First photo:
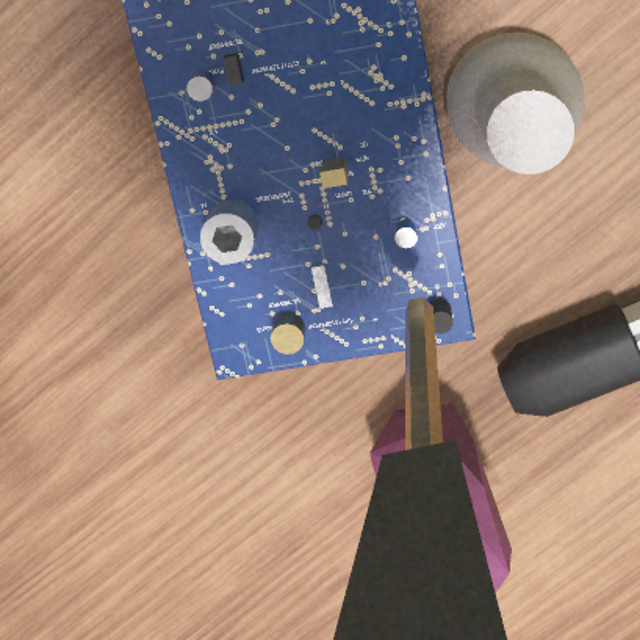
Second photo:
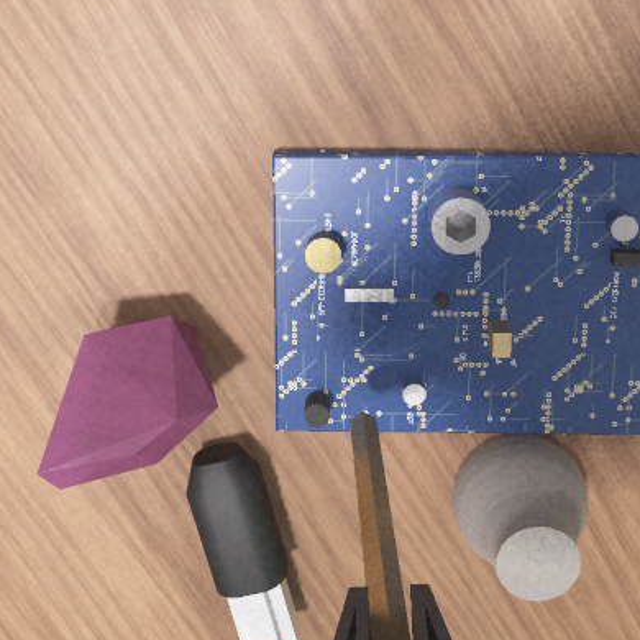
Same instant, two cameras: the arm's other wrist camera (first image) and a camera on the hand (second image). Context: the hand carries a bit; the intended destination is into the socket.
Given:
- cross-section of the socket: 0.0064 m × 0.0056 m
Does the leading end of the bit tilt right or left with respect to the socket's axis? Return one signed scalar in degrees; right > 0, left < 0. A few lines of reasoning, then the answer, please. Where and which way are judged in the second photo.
Leading end at (363, 424)
50 mm back along its center line: (384, 591)
If it were straight, that would be at (366, 592)
The difference has a component of 18.2 px right
At about 7.28 px/mm, that's 18.2 / 7.28 = 2.5 mm
Its tail end leans asin(2.5 / 50) = 3° that way, so its leading end points left
Answer: -3
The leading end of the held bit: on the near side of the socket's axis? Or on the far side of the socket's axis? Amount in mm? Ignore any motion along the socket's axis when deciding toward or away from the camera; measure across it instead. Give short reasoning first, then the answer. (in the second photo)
The second photo: leading end at (363, 424), socket at (460, 226)
The first photo: leading end at (419, 309), socket at (227, 239)
Let g be the gap along the axis, d the offset away from the second photo's camera, and s the offset to the right in the second photo
s ≈ -23.4 mm
In the second photo it looks 28.0 mm out along the axis: 0.28 g + 0.93 d + 0.21 s = 28.0
In the first photo it looks -1.2 mm out along the axis: 0.43 g - 0.62 d - 0.66 s = -1.2
Solving: g = 8.6 mm, d = 32.8 mm
Answer: far side, 32.8 mm
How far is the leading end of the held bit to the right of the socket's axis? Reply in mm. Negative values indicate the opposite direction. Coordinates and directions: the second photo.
-23.4
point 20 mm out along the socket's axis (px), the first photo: (208, 283)
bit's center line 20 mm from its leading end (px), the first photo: (420, 358)
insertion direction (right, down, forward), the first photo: [0.02, -0.24, 0.97]
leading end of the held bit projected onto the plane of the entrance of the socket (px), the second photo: (362, 405)
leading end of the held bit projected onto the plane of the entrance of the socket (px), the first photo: (417, 290)
